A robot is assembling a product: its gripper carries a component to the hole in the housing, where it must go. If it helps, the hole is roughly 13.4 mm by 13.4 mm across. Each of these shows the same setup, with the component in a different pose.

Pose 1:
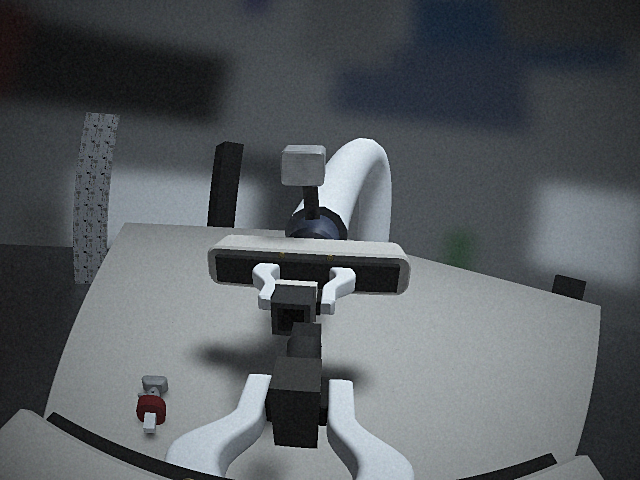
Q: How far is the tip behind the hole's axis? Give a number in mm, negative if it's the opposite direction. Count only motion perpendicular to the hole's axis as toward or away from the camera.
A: -7.7
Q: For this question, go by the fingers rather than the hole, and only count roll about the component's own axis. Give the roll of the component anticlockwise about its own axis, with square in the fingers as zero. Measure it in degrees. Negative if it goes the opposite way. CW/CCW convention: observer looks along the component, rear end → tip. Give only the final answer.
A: 0
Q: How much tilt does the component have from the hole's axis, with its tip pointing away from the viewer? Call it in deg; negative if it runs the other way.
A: 2
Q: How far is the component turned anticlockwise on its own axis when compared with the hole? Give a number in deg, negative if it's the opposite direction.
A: 0
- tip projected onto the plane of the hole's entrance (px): (311, 312)

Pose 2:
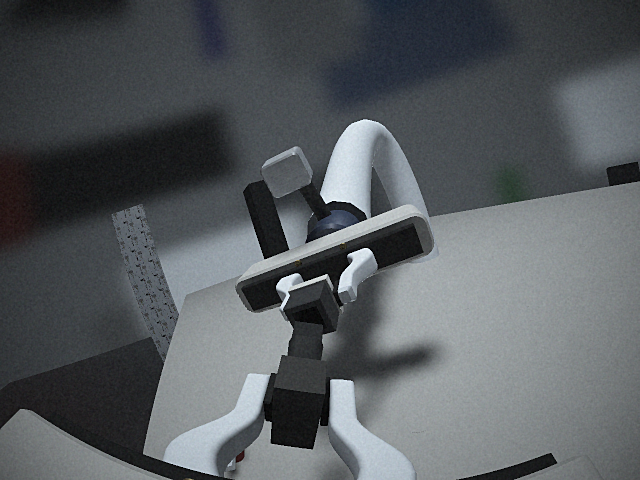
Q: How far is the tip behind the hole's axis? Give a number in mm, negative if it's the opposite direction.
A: -4.5
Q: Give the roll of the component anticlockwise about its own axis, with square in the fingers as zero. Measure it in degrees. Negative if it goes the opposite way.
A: -6
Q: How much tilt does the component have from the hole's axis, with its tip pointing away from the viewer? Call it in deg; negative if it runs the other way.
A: 4
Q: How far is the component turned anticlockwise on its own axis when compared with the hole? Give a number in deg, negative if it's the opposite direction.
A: -31
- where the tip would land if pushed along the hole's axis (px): (313, 314)

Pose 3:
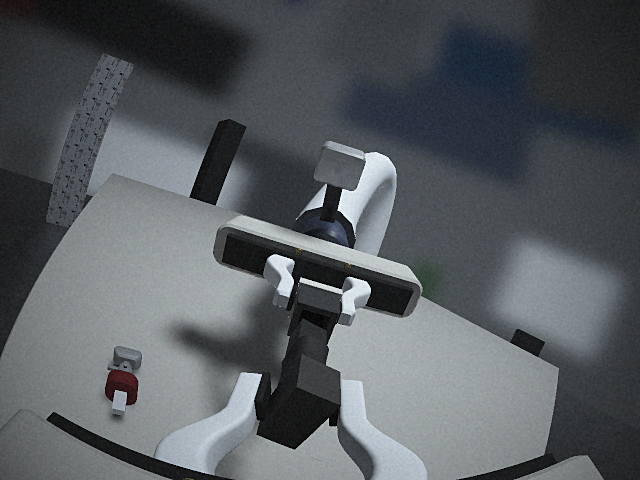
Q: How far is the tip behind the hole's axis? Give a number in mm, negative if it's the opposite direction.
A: -1.6
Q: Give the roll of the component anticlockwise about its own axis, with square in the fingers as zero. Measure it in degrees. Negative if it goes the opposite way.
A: -28
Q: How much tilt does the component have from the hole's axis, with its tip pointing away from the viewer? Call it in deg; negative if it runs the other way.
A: 0
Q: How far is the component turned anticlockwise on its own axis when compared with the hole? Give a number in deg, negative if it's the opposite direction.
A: -13
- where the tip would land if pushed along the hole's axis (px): (309, 321)

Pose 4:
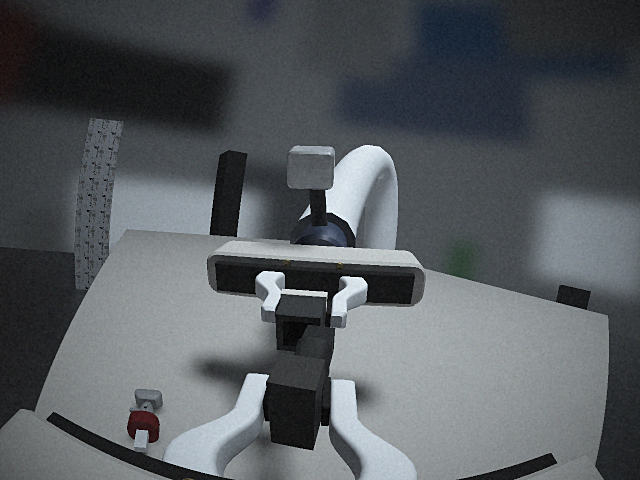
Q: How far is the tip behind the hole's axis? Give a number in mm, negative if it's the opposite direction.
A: -3.0
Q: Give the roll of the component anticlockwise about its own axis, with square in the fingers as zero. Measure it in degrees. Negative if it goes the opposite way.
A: 0
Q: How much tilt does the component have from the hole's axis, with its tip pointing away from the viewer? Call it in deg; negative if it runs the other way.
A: 1
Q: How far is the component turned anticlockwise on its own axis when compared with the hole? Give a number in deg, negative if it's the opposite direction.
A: 0
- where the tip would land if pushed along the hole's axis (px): (321, 333)

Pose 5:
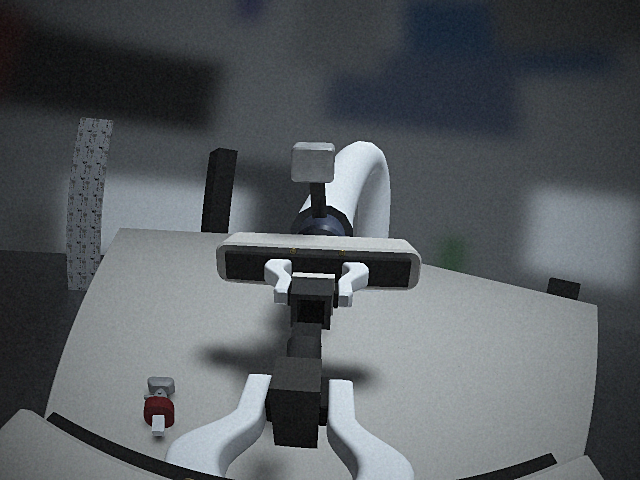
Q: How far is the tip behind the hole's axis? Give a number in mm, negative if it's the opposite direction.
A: 0.0
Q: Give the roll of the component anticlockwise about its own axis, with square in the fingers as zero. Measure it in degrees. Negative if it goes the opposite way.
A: 0
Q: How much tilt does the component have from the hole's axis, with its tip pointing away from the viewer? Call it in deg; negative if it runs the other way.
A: 0
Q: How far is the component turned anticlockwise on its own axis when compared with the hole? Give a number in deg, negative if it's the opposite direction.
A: 0
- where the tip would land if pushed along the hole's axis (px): (310, 312)

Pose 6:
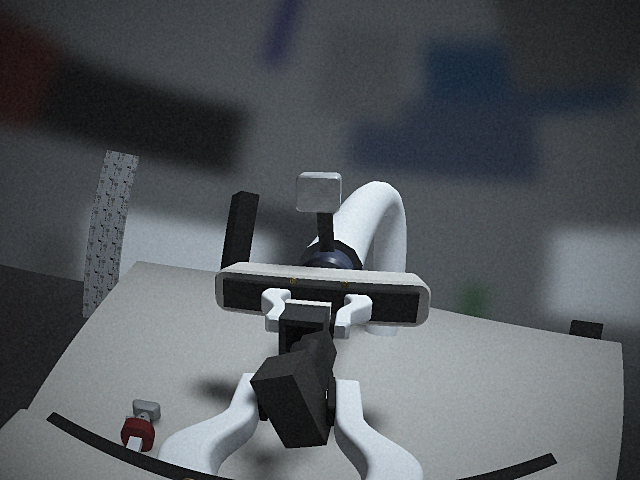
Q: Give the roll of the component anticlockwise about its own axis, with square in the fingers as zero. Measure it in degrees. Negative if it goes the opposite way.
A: 22
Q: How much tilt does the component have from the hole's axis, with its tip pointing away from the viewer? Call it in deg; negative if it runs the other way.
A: -2
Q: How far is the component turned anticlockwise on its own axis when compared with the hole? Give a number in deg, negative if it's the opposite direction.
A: 22
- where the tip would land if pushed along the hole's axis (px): (320, 341)
